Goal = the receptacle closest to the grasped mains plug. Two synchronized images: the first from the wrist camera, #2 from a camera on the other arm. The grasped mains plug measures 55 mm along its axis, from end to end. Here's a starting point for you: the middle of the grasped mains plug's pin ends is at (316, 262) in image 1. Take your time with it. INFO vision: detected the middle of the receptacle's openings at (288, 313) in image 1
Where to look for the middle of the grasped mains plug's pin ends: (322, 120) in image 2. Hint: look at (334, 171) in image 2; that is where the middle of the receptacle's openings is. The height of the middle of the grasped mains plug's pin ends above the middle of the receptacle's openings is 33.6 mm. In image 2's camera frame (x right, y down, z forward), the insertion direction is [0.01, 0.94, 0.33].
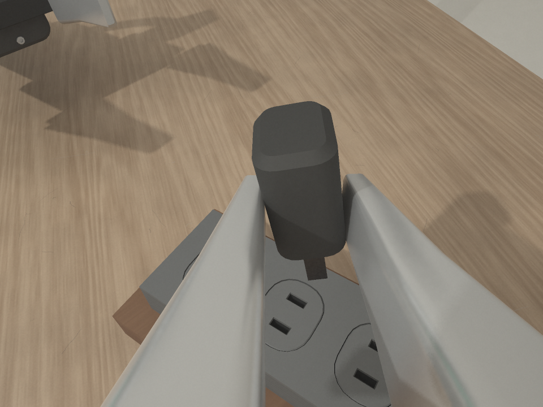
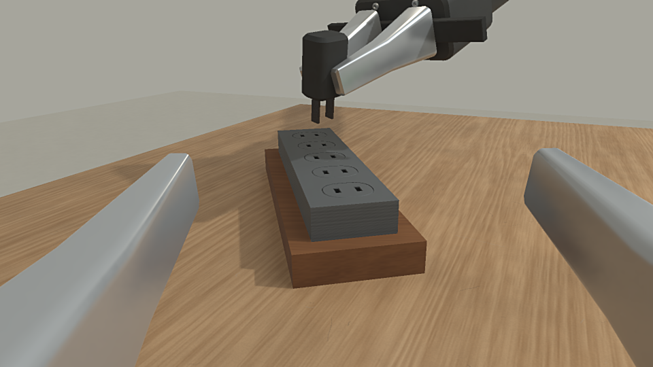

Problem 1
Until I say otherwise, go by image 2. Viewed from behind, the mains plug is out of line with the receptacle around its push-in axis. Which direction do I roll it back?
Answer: Clockwise
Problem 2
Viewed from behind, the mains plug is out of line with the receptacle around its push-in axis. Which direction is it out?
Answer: Counterclockwise
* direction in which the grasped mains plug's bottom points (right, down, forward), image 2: [-0.04, 0.87, 0.49]
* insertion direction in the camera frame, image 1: [0.02, 0.65, 0.76]
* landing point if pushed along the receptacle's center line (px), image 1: (310, 307)
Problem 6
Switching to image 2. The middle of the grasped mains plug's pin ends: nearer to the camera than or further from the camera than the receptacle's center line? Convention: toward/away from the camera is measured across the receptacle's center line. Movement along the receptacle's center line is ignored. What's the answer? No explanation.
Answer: further
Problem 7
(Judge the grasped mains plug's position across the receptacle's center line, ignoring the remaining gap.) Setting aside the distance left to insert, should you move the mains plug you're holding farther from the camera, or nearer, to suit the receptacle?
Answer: Nearer
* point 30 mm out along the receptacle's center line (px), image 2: (334, 127)
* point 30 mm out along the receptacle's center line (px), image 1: (289, 274)
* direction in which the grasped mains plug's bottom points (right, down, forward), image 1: [0.19, 0.70, 0.69]
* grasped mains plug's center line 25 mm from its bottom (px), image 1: (306, 211)
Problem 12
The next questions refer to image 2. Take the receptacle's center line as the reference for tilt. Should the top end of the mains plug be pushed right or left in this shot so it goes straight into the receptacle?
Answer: Left.
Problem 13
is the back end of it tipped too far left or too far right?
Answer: right
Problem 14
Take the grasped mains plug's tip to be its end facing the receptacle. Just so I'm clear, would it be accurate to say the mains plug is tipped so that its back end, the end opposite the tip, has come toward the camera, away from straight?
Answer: Yes
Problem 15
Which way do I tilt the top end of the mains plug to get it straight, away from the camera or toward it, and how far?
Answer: Away from the camera, 10 degrees
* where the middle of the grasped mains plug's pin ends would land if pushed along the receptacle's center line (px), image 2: (323, 169)
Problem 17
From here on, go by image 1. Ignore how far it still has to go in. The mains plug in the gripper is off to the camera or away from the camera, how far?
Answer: Away from the camera, 3.3 mm.
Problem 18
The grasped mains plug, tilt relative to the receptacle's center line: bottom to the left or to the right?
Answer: right
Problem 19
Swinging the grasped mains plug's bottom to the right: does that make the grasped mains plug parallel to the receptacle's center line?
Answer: no
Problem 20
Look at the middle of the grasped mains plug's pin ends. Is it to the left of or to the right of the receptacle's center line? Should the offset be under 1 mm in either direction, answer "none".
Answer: right
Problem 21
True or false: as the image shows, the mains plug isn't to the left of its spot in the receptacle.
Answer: True
